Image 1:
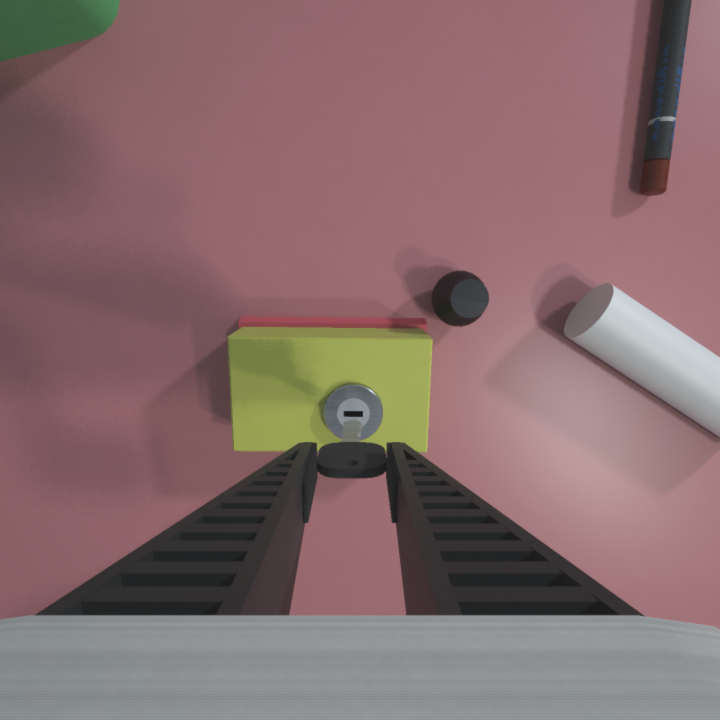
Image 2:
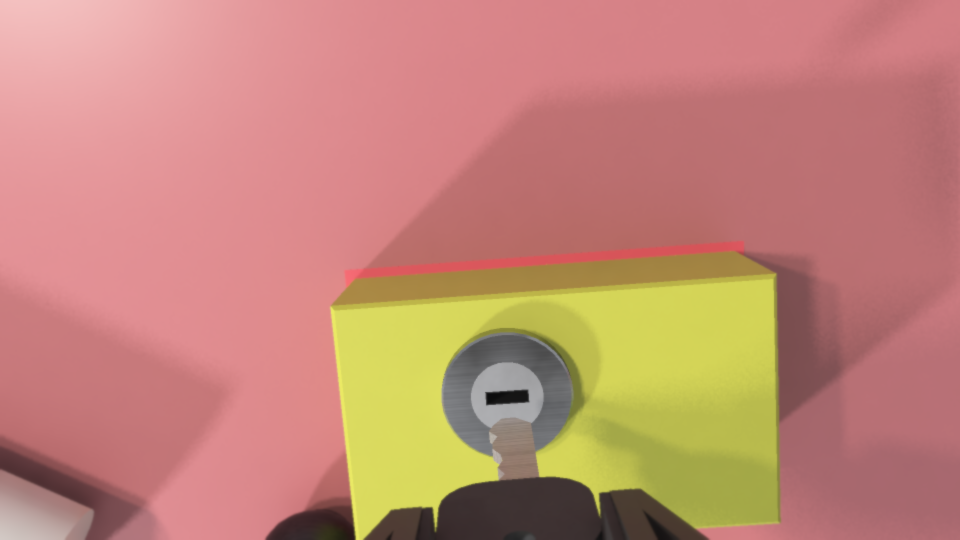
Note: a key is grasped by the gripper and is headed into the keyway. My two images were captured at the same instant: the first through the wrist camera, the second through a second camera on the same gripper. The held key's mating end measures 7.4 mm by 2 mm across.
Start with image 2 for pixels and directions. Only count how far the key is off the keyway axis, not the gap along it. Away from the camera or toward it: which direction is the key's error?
Away from the camera.
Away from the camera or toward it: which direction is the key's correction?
Toward the camera.
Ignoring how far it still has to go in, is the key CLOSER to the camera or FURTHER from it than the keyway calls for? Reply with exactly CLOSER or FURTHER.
FURTHER
